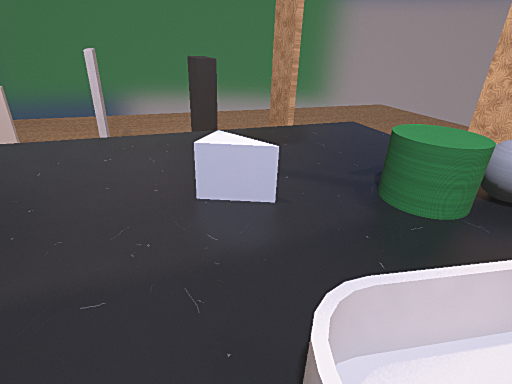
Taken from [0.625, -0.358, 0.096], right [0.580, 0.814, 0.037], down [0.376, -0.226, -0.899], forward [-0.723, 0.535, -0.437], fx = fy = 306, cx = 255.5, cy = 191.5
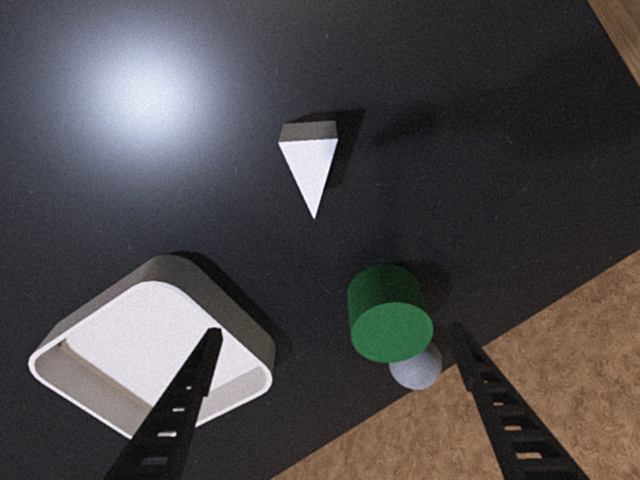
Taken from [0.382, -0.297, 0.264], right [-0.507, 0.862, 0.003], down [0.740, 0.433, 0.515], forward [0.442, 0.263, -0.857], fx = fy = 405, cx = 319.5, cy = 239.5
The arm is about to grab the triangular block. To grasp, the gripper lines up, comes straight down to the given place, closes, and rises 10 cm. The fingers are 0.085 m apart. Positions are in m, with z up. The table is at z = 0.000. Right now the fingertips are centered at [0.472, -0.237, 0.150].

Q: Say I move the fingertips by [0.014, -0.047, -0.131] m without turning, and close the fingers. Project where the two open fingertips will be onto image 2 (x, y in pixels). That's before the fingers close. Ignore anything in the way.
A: [186, 174] and [319, 171]

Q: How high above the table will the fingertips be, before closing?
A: 0.019 m

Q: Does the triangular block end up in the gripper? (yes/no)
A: no

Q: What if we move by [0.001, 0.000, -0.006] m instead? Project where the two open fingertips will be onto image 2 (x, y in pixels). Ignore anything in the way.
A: [224, 323] and [440, 319]

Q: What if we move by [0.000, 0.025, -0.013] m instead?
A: [282, 333] and [483, 328]

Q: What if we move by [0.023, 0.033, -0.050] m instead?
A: [280, 317] and [440, 314]
